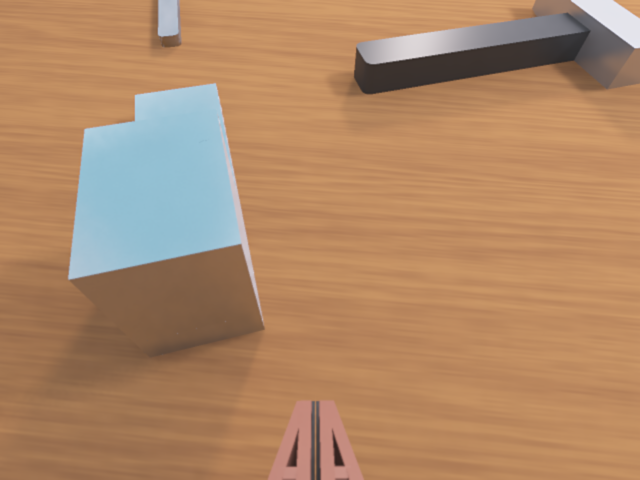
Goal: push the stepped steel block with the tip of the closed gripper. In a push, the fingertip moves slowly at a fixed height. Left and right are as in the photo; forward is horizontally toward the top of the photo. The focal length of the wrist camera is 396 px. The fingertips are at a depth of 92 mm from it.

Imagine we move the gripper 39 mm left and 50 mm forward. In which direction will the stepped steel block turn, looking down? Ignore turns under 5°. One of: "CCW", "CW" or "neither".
neither

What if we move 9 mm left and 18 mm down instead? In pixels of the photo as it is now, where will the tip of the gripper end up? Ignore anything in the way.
(283, 427)
